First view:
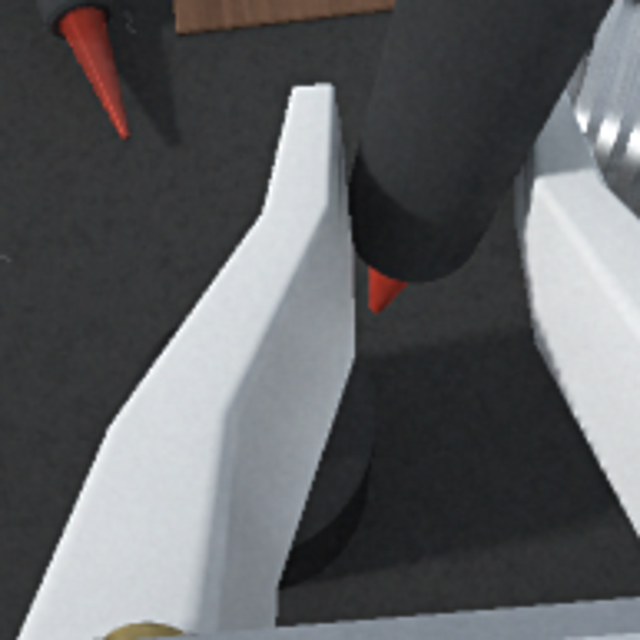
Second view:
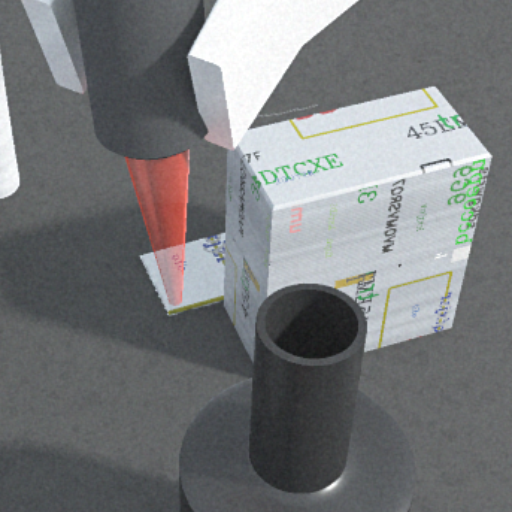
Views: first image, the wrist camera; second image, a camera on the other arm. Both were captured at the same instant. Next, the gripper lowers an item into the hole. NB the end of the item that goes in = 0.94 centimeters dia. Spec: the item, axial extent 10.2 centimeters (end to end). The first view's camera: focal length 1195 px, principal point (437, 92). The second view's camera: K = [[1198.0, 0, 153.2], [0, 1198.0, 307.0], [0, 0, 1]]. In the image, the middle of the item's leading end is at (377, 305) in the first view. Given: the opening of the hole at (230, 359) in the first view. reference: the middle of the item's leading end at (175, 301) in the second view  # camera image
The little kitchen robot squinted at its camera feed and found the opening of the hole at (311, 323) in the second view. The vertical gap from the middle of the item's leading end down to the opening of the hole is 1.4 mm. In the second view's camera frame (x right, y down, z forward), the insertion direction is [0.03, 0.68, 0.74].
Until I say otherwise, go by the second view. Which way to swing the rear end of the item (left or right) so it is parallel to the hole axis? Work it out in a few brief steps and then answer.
Bottom at (175, 301)
30 mm back along its center line: (154, 132)
If it were straight, that would be at (172, 140)
The difference has a component of 18.5 px left
At about 7.84 px/mm, that's 18.5 / 7.84 = 2.4 mm
Its rear end leans asin(2.4 / 30) = 5° that way, so its bottom points right
=> Right
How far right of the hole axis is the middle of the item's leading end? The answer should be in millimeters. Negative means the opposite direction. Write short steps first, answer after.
Bottom at (175, 301), hole at (311, 323)
Gap along the axis ≈ 1.4 mm
Pushed straight in, it lands at (175, 307)
Its miss has a component of 136.3 px left
Scale that way ≈ 6.92 px/mm
Offset = 136.3 / 6.92 = 19.7 mm
=> -19.7
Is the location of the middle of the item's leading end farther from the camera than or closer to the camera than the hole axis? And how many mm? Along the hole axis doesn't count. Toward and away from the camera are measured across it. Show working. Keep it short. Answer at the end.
The second view: bottom at (175, 301), hole at (311, 323)
The first view: bottom at (377, 305), hole at (230, 359)
Let g be the gap along the axis, d the offset away from the second view's camera, and s the offset to the right in the second view
s ≈ -19.7 mm
In the second view it looks 1.1 mm out along the axis: 0.67 g + 0.74 d + 0.06 s = 1.1
In the first view it looks 0.8 mm out along the axis: 0.29 g - 0.95 d - 0.11 s = 0.8
Solving: g = 1.4 mm, d = 1.9 mm
=> Farther, 1.9 mm
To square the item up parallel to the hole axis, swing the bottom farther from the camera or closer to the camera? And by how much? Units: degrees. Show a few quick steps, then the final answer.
Bottom at (175, 301)
30 mm back along its center line: (154, 132)
If it were straight, that would be at (172, 140)
The difference has a component of 7.7 px farther from the camera
At about 5.05 px/mm, that's 7.7 / 5.05 = 1.5 mm
Its rear end leans asin(1.5 / 30) = 3° that way, so its bottom points closer to the camera
=> Farther, 3°
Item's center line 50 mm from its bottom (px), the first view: (442, 142)
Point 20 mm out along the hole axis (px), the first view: (216, 309)
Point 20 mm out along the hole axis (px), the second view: (322, 221)
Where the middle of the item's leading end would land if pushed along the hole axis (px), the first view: (376, 309)
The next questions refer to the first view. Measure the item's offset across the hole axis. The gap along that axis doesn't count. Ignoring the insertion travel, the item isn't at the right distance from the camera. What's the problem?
It's too far from the camera.
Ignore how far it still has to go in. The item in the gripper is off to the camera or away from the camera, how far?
Away from the camera, 4.6 mm.
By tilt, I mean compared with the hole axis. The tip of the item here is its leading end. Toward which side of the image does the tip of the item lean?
Left
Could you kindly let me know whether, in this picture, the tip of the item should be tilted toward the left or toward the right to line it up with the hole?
The tip should be tilted toward the right.
